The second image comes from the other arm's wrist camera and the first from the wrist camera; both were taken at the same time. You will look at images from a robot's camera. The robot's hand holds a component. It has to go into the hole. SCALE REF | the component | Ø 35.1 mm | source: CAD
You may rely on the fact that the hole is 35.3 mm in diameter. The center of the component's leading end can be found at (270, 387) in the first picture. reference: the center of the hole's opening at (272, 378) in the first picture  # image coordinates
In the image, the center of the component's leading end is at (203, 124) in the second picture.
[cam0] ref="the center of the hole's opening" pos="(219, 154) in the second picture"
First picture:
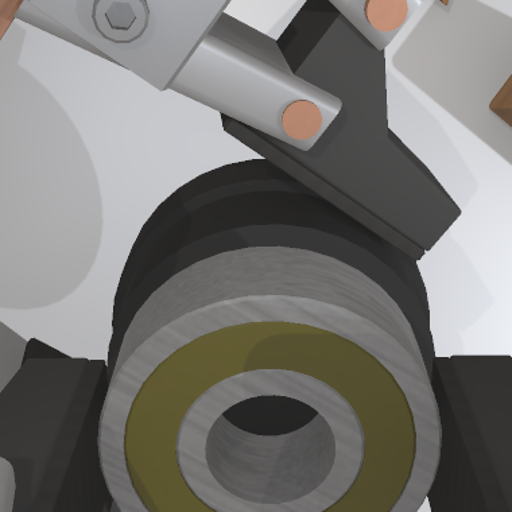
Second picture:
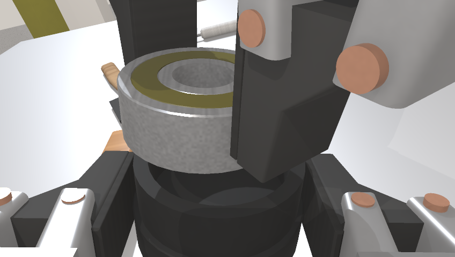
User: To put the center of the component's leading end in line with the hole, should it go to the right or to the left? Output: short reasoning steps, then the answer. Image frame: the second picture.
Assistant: Leading end at (203, 124), hole at (219, 154)
Gap along the axis ≈ 10.8 mm
Pushed straight in, it lands at (203, 162)
Its miss has a component of 16.4 px to the left
Scale that way ≈ 4.08 px/mm
Offset = 16.4 / 4.08 = 4.0 mm
Answer: right
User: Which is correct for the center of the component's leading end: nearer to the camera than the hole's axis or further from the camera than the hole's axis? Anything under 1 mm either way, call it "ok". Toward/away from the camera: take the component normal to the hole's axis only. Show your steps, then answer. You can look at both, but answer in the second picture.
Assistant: The second picture: leading end at (203, 124), hole at (219, 154)
The first picture: leading end at (270, 387), hole at (272, 378)
Let g be the gap along the axis, d the offset away from the second picture's camera, and s the offset to the right in the second picture
s ≈ -4.0 mm
In the second picture it looks 6.6 mm out along the axis: 0.8 g + 0.6 d + 0.02 s = 6.6
In the first picture it looks -0.3 mm across the axis (right is positive): 0.81 d - 0.59 s = -0.3
Solving: g = 10.8 mm, d = -3.3 mm
Answer: nearer
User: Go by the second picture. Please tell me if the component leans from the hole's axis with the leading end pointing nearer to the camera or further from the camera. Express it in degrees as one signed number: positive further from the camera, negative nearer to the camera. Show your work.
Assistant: If it were straight, the component would be seen about 58° from end-on
It's seen about 59° from end-on
Its back end leans 59 - 58 = 1° further from the camera, so its leading end points nearer to the camera
Answer: -1
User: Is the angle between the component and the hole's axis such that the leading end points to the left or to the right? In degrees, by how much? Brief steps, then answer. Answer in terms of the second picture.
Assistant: Leading end at (203, 124)
10 mm back along its center line: (203, 83)
If it were straight, that would be at (202, 84)
The difference has a component of 1.0 px to the right
At about 4.76 px/mm, that's 1.0 / 4.76 = 0.2 mm
Its back end leans asin(0.2 / 10) = 1° that way, so its leading end points to the left
Answer: left, 1°
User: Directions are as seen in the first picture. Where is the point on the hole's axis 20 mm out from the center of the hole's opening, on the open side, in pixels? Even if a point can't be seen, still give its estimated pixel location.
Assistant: (273, 473)
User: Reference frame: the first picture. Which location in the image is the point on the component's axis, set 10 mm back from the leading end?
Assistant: (270, 438)
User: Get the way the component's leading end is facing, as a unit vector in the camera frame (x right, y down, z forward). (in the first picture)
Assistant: [-0.02, -0.38, 0.92]
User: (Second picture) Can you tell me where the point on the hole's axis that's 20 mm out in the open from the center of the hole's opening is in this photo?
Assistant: (221, 81)
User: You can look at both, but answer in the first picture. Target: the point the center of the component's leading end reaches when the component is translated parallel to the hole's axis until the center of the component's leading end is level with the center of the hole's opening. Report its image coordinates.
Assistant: (269, 343)
